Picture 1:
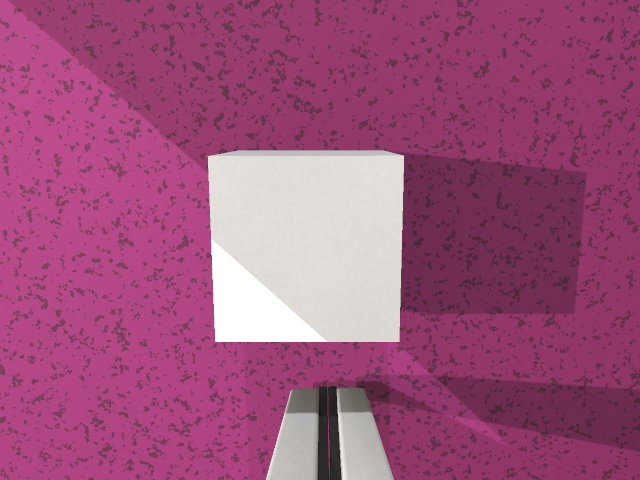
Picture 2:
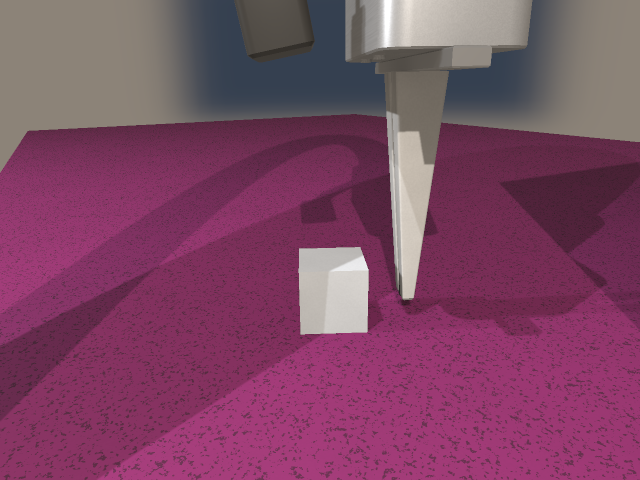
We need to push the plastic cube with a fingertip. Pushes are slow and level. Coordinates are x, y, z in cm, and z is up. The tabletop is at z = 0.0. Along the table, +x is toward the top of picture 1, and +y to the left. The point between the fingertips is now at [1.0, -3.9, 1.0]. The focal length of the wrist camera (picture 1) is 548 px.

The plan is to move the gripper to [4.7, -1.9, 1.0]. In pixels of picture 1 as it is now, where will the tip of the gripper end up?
[232, 227]

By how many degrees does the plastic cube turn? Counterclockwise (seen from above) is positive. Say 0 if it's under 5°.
-29
